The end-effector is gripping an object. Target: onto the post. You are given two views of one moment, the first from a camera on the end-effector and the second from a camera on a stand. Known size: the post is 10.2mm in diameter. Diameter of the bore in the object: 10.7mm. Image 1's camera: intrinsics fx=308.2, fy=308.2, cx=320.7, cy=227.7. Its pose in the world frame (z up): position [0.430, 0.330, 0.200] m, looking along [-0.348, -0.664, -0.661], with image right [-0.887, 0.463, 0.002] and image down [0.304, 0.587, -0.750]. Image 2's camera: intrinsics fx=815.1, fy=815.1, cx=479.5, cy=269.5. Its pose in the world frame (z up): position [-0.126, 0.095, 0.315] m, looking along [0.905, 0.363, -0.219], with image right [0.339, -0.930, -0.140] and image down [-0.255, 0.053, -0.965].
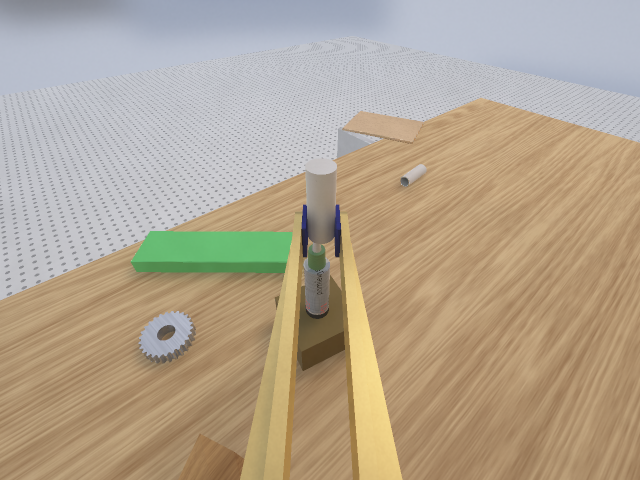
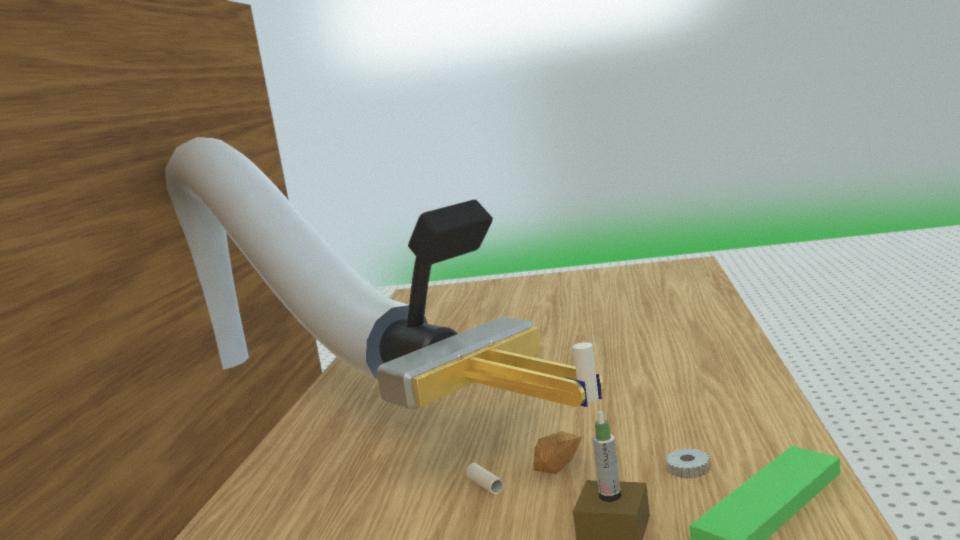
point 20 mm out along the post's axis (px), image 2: (597, 384)
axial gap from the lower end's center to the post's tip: 0.009 m
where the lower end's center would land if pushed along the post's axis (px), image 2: (590, 411)
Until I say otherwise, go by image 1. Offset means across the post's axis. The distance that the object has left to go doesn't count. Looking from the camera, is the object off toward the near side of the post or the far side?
Near side
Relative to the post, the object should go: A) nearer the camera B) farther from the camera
B
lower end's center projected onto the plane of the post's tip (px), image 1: (321, 248)
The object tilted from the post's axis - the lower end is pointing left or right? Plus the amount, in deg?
0 degrees
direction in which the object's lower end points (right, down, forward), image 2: [0.14, 0.97, 0.22]
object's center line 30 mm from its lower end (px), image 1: (321, 183)
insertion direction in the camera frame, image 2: [0.14, 0.97, 0.22]
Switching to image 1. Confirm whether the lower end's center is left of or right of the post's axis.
right
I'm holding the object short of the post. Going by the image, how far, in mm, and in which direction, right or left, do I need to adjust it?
2 mm, left
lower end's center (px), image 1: (321, 235)
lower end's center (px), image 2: (588, 398)
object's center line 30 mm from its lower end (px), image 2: (584, 357)
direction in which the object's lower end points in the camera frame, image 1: [0.00, 0.75, 0.66]
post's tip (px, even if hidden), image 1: (316, 239)
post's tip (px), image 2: (600, 411)
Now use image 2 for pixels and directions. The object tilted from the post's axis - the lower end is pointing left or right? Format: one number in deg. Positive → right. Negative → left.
0
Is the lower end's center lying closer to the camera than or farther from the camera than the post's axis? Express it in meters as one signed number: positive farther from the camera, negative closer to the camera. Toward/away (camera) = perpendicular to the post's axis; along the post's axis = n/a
+0.003
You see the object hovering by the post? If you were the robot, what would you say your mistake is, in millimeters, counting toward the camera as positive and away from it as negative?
-3 mm
